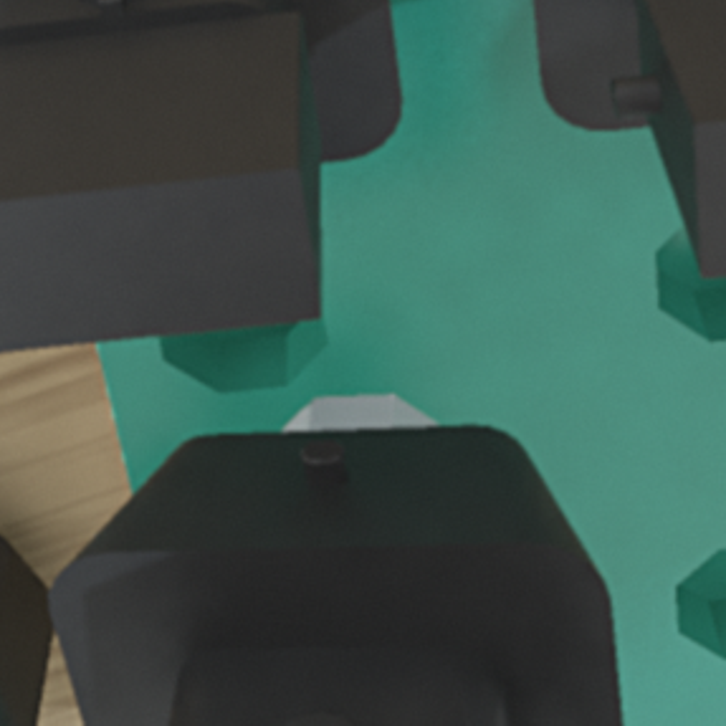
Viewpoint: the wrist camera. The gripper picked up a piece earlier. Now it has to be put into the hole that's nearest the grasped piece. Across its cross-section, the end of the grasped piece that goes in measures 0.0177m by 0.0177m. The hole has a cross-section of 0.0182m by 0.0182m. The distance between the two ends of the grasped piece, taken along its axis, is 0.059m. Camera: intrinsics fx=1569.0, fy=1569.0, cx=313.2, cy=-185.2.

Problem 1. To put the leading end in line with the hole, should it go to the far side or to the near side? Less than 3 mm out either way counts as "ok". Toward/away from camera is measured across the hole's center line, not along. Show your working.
Leading end at (367, 468), hole at (240, 324)
Gap along the axis ≈ 26.9 mm
Pushed straight in, it lands at (359, 272)
Its miss has a component of 53.4 px to the near side
Scale that way ≈ 7.5 px/mm
Offset = 53.4 / 7.5 = 7.1 mm
So: Far side

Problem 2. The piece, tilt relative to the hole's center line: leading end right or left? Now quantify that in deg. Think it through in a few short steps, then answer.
Leading end at (367, 468)
20 mm back along its center line: (350, 666)
If it were straight, that would be at (375, 664)
The difference has a component of 24.7 px left
At about 12.7 px/mm, that's 24.7 / 12.7 = 1.9 mm
Its rear end leans asin(1.9 / 20) = 5° that way, so its leading end points right
So: Right, 5°

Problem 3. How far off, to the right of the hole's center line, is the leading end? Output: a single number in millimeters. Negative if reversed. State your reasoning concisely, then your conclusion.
Leading end at (367, 468), hole at (240, 324)
Gap along the axis ≈ 26.9 mm
Pushed straight in, it lands at (359, 272)
Its miss has a component of 118.0 px right
Scale that way ≈ 9.34 px/mm
Offset = 118.0 / 9.34 = 12.6 mm
So: 12.6

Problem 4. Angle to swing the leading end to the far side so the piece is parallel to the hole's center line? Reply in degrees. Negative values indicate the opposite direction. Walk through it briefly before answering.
If it were straight, the piece would be seen about 45° from end-on
It's seen about 46° from end-on
Its rear end leans 46 - 45 = 1° to the far side, so its leading end points to the near side
So: 1
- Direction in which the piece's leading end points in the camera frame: [0.10, -0.40, 0.91]
